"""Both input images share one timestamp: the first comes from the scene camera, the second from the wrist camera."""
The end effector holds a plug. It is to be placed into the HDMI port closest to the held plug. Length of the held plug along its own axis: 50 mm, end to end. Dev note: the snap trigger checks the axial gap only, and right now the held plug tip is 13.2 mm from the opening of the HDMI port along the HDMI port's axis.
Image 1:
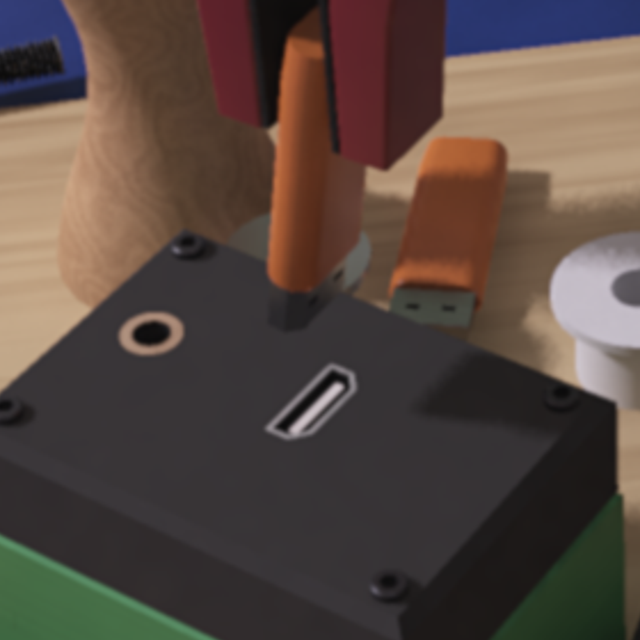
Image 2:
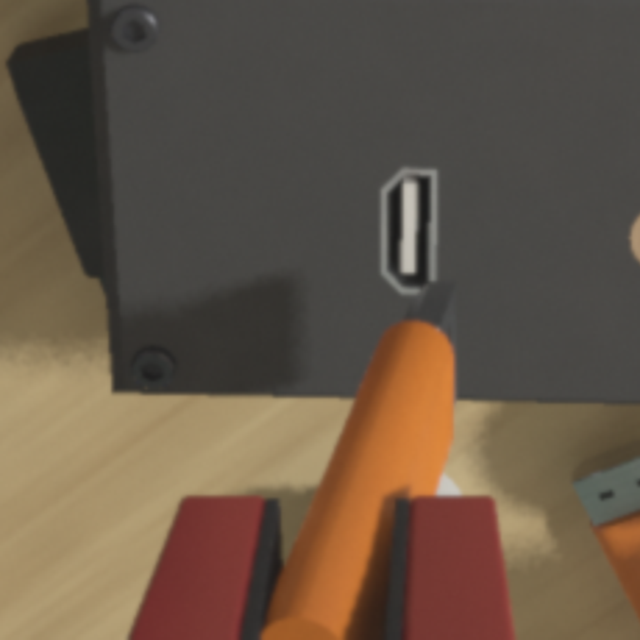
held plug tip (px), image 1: (310, 302)
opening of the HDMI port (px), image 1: (316, 403)
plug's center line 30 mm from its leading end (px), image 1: (324, 141)
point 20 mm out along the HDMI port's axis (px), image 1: (305, 292)
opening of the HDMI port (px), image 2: (408, 232)
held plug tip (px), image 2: (435, 338)
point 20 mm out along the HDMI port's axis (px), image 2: (400, 334)
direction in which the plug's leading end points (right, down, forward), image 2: [0.17, -0.34, 0.92]
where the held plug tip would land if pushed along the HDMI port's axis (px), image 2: (438, 272)
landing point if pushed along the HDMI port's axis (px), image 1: (317, 374)

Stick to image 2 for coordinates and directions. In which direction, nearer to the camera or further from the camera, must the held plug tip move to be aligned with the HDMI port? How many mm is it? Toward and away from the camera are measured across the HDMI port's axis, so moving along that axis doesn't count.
nearer, 4.8 mm

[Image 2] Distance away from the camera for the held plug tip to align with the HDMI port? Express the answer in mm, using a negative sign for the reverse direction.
-4.8

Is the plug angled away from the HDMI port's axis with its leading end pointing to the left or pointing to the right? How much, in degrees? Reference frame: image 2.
right, 10°

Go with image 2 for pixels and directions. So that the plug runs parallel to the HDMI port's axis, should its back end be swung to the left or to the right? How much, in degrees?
right, 10°

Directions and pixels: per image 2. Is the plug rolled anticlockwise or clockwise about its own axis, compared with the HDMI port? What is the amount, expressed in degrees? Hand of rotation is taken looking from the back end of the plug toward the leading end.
anticlockwise, 1°
